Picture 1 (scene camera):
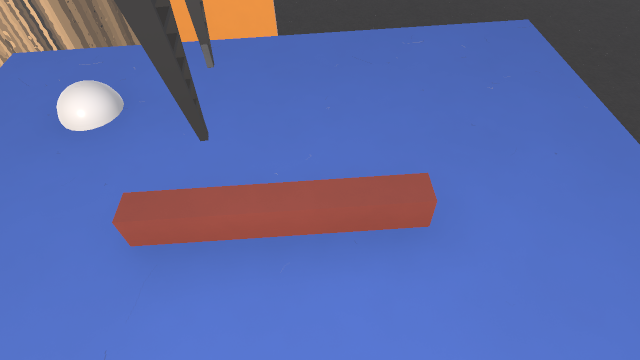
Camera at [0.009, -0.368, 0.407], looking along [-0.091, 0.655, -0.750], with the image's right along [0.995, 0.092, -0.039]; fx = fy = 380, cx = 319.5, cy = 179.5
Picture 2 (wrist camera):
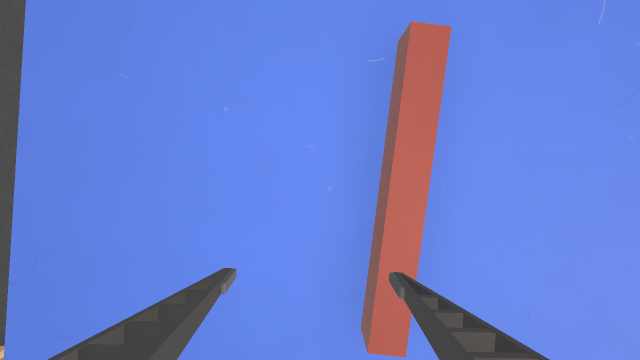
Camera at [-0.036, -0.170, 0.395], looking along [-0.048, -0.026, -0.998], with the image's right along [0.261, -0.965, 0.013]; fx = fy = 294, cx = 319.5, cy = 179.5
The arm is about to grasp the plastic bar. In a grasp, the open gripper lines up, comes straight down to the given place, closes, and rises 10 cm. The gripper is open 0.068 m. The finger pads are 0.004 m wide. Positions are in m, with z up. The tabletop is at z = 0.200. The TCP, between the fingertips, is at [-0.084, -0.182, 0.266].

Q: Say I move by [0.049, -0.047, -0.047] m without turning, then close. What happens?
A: It's held firmly, and lifts cleanly.

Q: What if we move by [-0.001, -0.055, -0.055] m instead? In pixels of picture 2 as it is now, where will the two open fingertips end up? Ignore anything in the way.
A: [343, 264] and [450, 267]

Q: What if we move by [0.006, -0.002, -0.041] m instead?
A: [261, 237] and [377, 240]

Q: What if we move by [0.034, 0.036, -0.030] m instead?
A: [203, 175] and [328, 179]

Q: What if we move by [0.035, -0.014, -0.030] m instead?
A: [293, 197] and [418, 200]
